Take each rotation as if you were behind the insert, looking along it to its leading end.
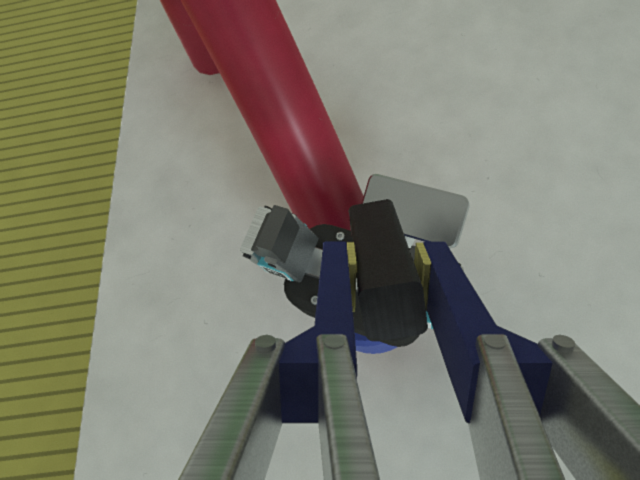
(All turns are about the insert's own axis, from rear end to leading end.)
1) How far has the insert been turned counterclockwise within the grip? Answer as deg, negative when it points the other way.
11
